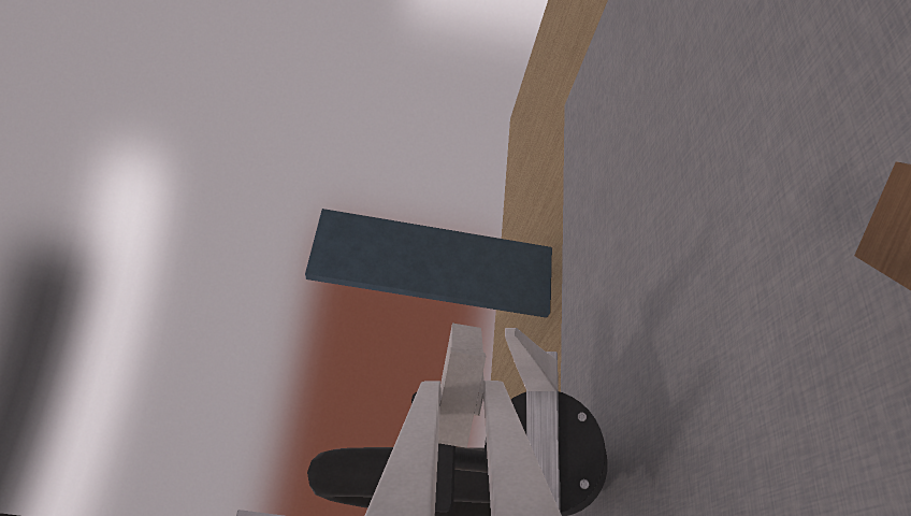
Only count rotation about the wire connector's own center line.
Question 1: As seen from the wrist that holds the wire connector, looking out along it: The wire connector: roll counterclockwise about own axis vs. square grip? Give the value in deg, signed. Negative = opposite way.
-11
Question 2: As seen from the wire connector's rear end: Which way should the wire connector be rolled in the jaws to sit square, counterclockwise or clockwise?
Counterclockwise
